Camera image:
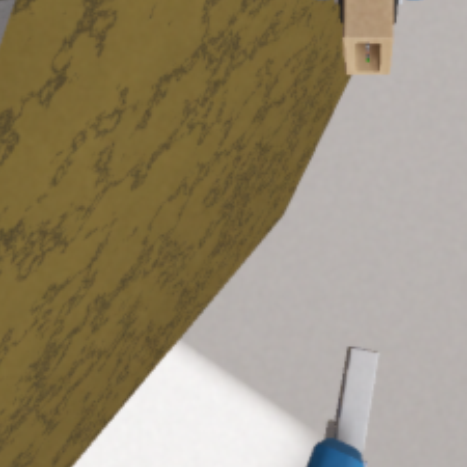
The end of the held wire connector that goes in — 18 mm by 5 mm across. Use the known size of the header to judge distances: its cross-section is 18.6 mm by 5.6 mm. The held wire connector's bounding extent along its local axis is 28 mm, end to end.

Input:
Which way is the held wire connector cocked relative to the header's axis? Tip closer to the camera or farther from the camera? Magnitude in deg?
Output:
farther, 1 degree
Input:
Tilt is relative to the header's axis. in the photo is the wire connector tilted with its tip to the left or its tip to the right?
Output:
right
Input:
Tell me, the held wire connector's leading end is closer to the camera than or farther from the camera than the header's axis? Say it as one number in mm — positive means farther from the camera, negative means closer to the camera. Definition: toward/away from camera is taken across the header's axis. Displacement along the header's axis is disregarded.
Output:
-3.7
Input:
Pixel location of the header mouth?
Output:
[367, 58]
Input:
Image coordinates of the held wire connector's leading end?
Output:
[362, 348]
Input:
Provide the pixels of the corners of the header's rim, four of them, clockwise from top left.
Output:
[354, 42], [381, 43], [379, 72], [355, 71]
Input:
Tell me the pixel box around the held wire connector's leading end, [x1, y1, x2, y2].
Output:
[347, 345, 379, 351]
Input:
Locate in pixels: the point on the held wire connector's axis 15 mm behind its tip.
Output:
[347, 440]
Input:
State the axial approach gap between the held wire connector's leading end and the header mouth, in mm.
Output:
57.9 mm
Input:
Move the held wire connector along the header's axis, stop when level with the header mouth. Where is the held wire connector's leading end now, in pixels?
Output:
[366, 52]
